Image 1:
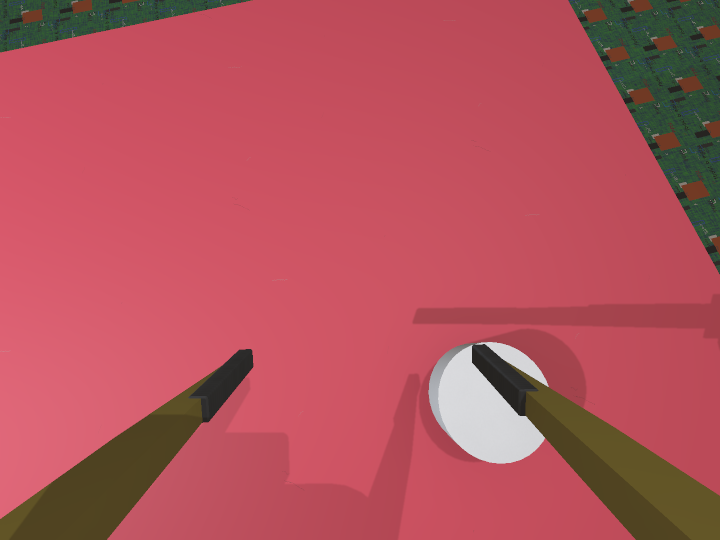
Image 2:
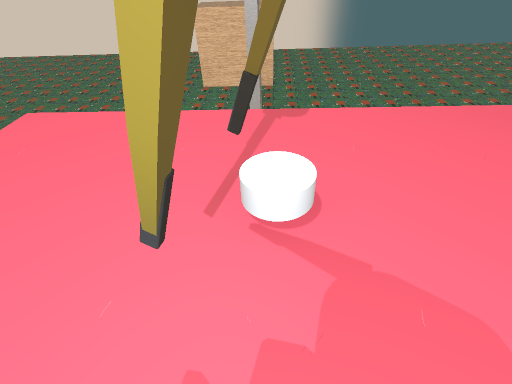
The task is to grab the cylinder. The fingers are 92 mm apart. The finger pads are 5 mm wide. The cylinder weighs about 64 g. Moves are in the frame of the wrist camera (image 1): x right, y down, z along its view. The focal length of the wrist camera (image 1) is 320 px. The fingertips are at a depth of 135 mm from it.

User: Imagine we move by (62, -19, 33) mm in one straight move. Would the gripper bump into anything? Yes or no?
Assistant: No
